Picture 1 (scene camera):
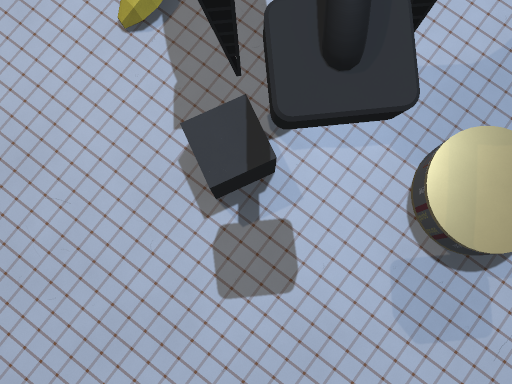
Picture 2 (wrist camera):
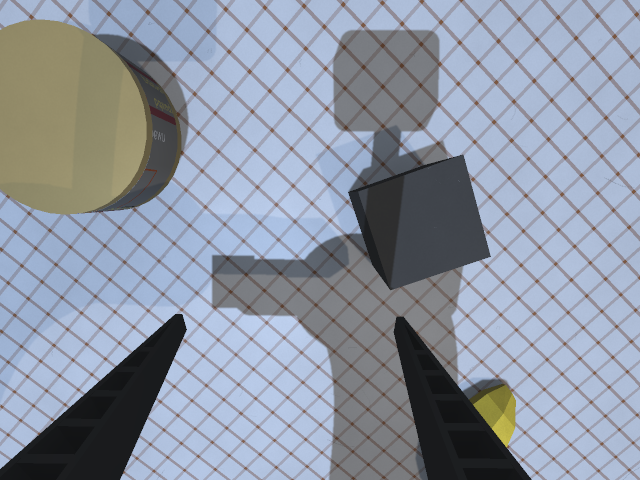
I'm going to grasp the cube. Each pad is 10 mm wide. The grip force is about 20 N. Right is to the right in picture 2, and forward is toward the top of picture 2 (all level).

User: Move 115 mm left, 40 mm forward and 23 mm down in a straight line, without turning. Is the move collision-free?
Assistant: Yes.
